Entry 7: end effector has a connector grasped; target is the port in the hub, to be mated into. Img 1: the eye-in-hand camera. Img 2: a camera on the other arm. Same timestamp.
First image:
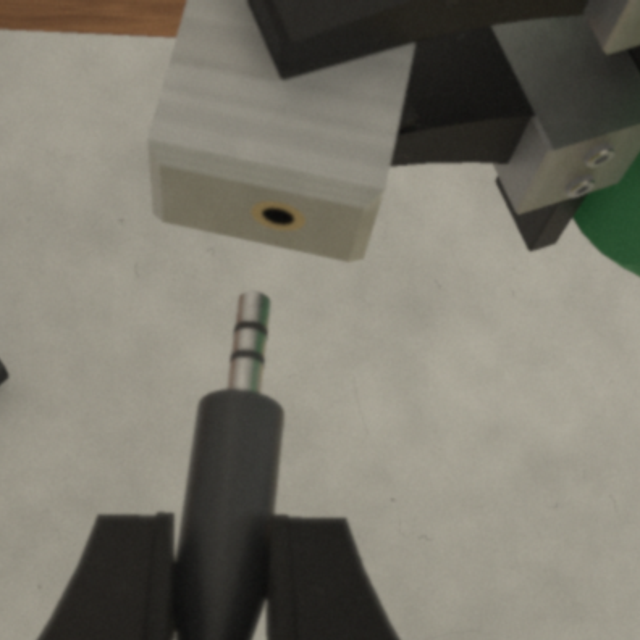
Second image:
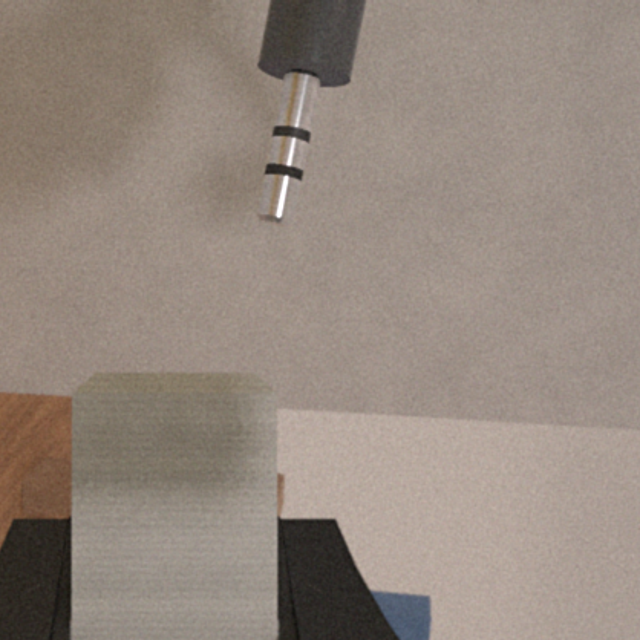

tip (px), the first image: (255, 297)
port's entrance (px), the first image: (278, 216)
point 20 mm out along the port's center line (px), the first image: (240, 372)
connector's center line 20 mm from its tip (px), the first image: (234, 465)
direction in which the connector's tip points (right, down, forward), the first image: [0.11, -0.87, 0.48]
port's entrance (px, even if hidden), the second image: (184, 379)
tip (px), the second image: (273, 223)
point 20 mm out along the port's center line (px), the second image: (184, 165)
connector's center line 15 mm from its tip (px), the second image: (305, 62)
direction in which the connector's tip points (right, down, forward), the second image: [-0.19, 0.98, 0.07]
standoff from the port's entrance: 14.6 mm
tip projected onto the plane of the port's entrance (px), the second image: (274, 379)
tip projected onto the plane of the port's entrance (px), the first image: (283, 178)
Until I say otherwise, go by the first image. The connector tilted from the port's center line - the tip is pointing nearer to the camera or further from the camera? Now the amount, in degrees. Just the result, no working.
11 deg further
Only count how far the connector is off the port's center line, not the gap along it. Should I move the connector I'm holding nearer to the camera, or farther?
I should move it farther.
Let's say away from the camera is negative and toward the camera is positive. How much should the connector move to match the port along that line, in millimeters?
-8.3 mm
